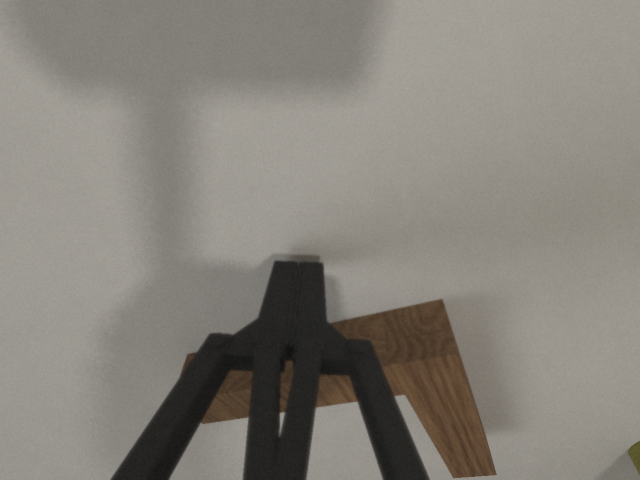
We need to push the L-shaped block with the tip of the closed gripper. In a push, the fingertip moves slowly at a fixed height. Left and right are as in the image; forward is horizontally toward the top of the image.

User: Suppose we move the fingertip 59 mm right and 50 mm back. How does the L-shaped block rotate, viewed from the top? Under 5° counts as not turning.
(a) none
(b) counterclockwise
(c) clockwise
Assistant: c

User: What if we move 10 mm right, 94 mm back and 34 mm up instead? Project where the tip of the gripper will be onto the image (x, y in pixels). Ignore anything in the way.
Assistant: (321, 450)

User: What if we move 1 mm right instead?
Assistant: (301, 269)

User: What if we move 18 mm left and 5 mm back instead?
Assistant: (254, 277)
